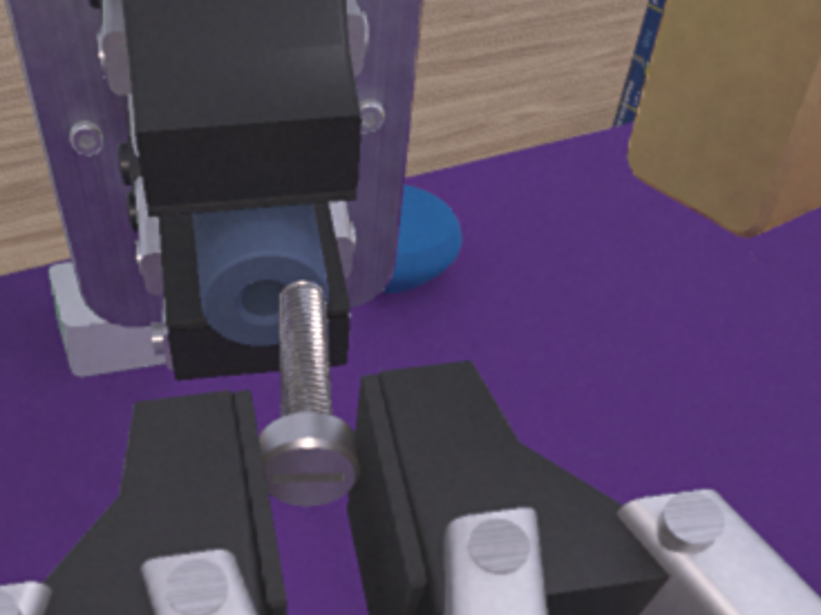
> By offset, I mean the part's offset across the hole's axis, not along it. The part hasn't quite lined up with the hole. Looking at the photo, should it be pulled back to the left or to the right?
It should be pulled back to the left.
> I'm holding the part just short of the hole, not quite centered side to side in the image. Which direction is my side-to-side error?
Rightward.
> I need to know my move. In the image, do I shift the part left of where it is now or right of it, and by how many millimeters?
Left of it, 4.0 mm
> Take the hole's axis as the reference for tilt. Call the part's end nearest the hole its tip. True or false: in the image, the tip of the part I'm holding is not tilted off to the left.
True
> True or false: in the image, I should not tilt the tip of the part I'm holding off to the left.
False
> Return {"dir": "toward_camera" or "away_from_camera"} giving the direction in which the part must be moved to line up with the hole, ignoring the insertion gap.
{"dir": "away_from_camera"}
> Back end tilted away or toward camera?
toward
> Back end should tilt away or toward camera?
away
